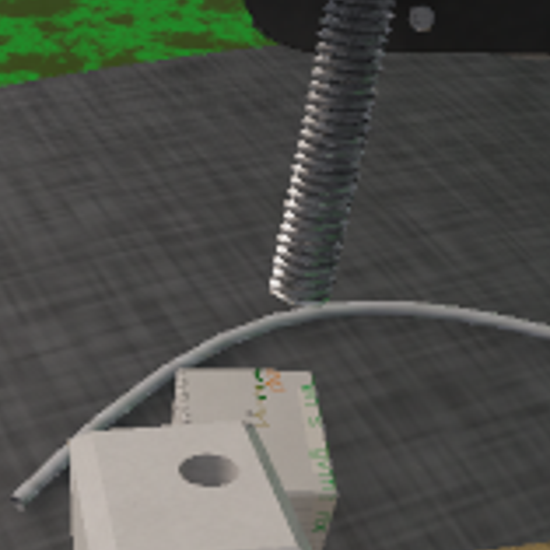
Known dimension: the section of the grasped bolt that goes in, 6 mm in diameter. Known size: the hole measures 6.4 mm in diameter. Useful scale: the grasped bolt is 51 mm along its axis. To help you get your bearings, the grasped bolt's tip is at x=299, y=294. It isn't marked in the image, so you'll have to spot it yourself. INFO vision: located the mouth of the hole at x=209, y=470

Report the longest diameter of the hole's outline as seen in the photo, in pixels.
61
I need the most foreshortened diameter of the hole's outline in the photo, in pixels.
32
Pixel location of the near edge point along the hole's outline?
x=207, y=486
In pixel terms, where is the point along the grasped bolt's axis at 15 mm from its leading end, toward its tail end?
x=331, y=145
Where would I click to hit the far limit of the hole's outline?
x=211, y=454
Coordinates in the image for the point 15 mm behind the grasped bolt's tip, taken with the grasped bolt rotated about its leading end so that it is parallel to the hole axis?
x=310, y=140
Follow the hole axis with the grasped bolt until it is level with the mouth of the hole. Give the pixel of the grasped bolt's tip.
x=283, y=478
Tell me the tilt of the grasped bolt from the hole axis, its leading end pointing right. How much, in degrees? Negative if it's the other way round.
-7.1
